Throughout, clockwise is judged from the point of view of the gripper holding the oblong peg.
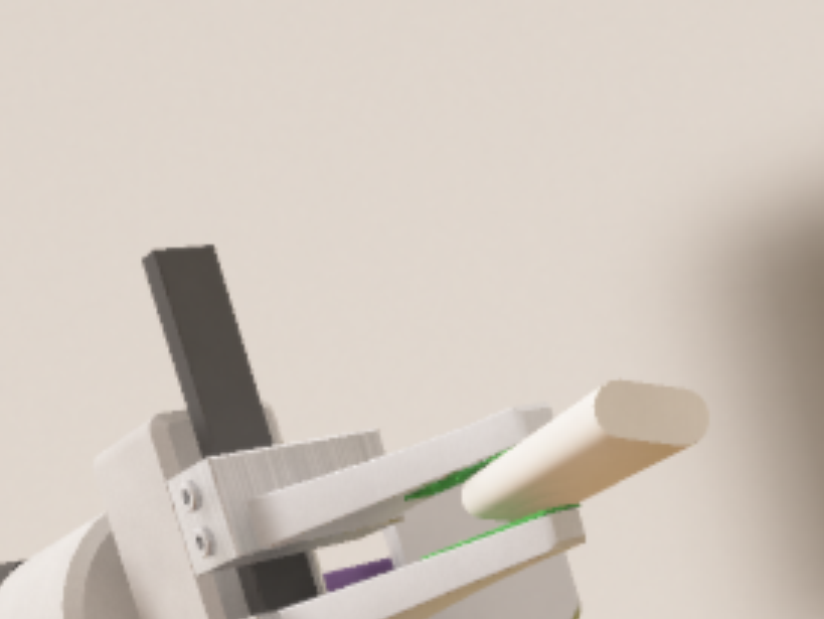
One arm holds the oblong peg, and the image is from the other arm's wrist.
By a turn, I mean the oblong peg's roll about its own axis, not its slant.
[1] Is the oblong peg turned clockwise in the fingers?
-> No
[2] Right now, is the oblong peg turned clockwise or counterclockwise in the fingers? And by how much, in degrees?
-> Counterclockwise, 20°
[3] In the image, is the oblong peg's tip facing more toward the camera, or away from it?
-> Toward
